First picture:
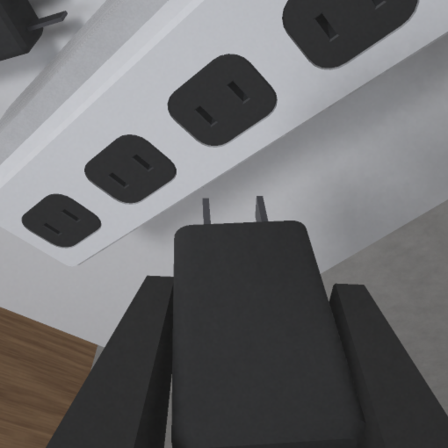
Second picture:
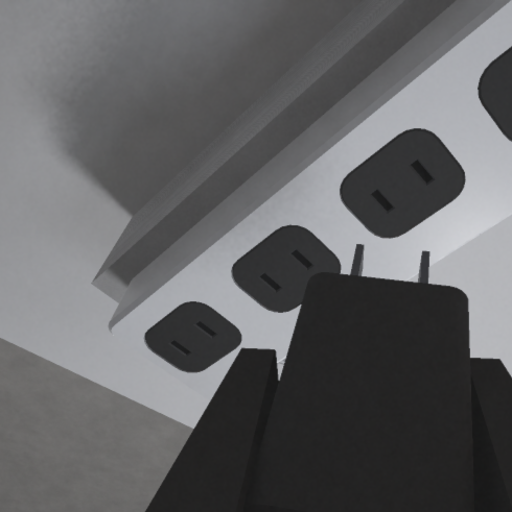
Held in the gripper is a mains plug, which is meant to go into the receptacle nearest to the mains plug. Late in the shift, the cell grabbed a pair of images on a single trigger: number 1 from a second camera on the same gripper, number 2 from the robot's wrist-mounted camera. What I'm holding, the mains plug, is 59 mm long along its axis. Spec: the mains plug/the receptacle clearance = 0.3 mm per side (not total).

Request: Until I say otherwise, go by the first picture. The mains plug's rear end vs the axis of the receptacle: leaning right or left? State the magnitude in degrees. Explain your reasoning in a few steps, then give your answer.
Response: Tip at [232, 206]
50 mm back along its center line: [259, 408]
If it were straight, that would be at [216, 420]
The difference has a component of 40.4 px right
At about 6.19 px/mm, that's 40.4 / 6.19 = 6.5 mm
Its rear end leans asin(6.5 / 50) = 7° that way, so its tip points left
So: right, 7°

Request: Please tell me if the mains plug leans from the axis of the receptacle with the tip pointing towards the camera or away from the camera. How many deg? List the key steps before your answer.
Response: If it were straight, the mains plug would be seen about 45° from end-on
It's seen about 40° from end-on
Its rear end leans 45 - 40 = 5° towards the camera, so its tip points away from the camera
So: away, 5°

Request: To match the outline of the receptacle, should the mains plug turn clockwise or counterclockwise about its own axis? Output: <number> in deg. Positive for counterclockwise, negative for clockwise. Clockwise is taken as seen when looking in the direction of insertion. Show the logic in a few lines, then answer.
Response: Across its tip, its midline runs from [202, 207] to [261, 204]
Matched to the receptacle, that would run from [210, 221] to [255, 189]
So it's rolled about 42° clockwise
So: 42

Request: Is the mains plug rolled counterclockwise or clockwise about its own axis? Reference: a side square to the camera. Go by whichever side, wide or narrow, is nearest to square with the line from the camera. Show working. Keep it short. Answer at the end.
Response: Across its tip, its midline runs from [202, 207] to [261, 204]
Square to the camera, that would run from [203, 210] to [261, 202]
So it's rolled about 7° clockwise
So: clockwise

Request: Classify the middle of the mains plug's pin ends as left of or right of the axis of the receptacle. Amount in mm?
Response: right, 5.5 mm

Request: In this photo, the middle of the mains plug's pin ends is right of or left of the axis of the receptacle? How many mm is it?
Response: right, 5.5 mm

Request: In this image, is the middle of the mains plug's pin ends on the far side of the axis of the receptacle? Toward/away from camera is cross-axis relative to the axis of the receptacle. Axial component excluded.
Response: yes
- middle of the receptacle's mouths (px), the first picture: [221, 104]
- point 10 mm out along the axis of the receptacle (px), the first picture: [219, 124]
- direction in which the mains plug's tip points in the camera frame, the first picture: [-0.06, -0.66, 0.75]
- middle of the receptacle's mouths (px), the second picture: [401, 187]
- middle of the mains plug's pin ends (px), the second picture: [391, 258]
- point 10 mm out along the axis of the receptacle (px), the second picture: [405, 206]
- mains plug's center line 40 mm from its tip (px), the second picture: [369, 434]
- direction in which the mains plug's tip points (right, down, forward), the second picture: [0.17, -0.67, 0.73]
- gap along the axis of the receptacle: 37.6 mm
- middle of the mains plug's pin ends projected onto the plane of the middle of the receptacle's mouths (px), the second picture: [382, 173]
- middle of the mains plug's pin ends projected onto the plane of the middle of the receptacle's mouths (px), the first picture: [239, 115]

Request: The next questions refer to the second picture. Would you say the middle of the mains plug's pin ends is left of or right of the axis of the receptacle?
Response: left

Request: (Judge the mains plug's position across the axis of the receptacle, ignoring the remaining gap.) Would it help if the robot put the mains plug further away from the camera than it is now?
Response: Yes
